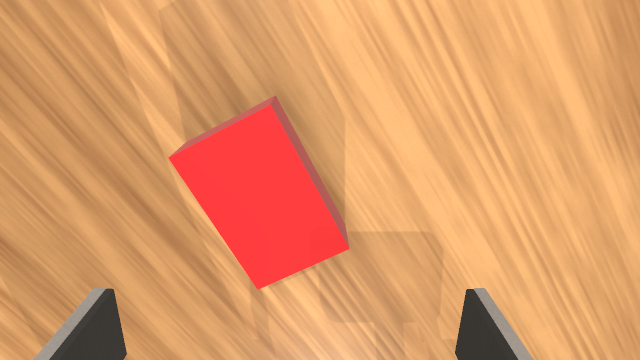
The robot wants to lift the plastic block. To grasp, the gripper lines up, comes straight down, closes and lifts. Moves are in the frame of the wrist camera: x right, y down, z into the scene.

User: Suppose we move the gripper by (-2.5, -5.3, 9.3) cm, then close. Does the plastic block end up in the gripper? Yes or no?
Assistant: Yes

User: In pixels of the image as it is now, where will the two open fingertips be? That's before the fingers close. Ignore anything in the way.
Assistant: (167, 142) and (342, 144)

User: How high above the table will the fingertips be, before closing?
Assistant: 1.5 cm

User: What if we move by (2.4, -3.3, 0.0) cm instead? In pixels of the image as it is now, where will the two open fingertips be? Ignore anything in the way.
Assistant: (217, 189) and (553, 192)

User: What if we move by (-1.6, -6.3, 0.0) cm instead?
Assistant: (55, 68) and (395, 73)

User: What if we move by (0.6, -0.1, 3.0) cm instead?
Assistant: (185, 285) and (444, 286)

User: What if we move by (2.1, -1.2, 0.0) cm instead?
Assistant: (204, 274) and (540, 274)

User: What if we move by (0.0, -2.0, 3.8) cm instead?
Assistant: (177, 225) and (420, 226)

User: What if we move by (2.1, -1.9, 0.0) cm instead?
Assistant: (204, 247) and (541, 248)
